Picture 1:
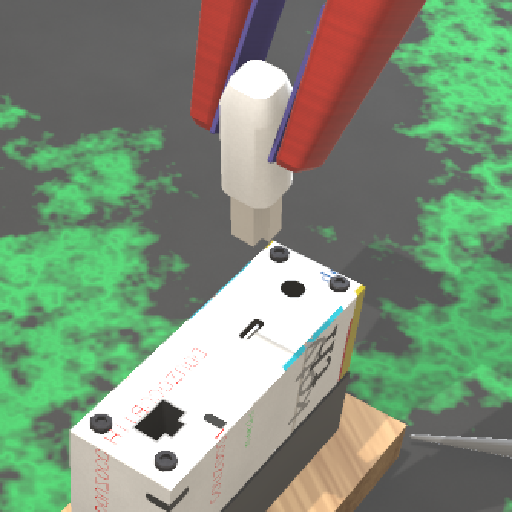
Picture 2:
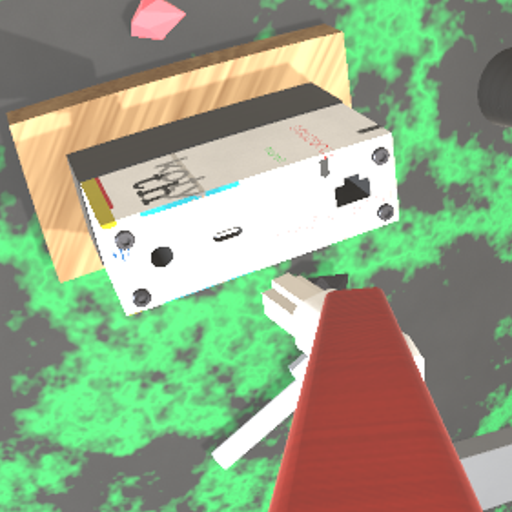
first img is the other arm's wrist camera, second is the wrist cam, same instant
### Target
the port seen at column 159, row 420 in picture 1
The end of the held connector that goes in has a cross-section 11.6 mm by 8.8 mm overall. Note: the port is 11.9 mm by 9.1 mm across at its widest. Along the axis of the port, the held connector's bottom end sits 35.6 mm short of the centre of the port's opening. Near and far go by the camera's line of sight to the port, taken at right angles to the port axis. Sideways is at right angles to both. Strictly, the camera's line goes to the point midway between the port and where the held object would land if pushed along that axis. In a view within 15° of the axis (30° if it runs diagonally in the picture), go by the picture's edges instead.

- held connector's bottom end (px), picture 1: (256, 226)
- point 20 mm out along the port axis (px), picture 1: (163, 363)
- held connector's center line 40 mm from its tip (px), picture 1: (257, 104)
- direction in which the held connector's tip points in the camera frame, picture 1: [0.04, 0.52, 0.85]
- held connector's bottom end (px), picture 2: (282, 294)
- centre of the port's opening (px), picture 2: (352, 192)
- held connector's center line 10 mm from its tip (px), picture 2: (305, 310)
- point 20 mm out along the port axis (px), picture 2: (385, 218)
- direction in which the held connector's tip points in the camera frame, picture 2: [-0.58, -0.33, 0.74]
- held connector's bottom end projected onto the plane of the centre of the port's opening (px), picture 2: (234, 235)
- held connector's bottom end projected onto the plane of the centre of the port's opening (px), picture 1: (243, 331)
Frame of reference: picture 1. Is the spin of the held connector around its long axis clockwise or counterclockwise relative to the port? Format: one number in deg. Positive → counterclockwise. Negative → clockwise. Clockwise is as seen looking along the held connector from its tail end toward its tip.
-2
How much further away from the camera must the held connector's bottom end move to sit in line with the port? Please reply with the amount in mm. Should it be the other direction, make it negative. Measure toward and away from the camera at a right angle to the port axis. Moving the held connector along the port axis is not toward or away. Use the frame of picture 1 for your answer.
-33.9
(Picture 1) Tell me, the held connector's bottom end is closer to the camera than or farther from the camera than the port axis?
farther
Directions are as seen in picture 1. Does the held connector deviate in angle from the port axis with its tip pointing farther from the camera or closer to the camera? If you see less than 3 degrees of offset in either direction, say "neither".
farther
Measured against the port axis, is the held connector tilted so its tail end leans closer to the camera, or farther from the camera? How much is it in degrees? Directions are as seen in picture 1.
closer, 10 degrees
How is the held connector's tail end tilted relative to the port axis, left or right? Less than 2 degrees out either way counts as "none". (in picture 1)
left
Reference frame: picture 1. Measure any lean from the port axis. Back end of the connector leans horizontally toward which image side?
Left
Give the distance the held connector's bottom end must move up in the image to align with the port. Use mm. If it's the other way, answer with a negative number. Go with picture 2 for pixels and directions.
33.7
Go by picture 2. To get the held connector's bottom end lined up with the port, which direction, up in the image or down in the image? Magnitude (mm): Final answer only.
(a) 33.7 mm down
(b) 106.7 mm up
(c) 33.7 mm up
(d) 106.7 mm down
c
